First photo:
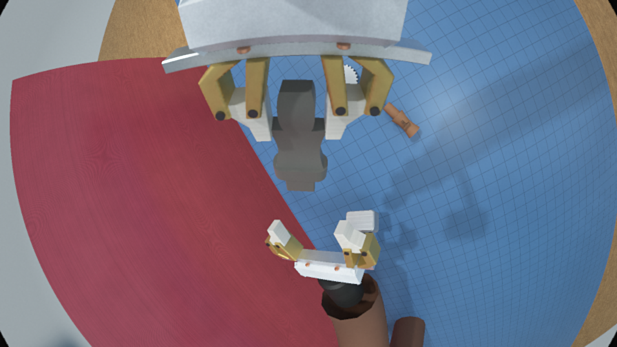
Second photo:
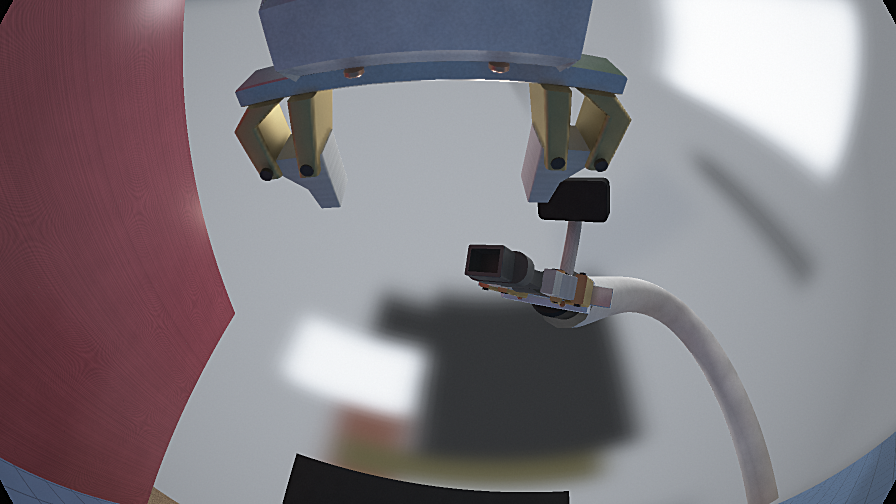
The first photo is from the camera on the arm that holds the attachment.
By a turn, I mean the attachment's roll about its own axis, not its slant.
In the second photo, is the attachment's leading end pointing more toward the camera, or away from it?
toward
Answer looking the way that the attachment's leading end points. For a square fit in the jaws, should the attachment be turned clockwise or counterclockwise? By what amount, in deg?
5° counterclockwise
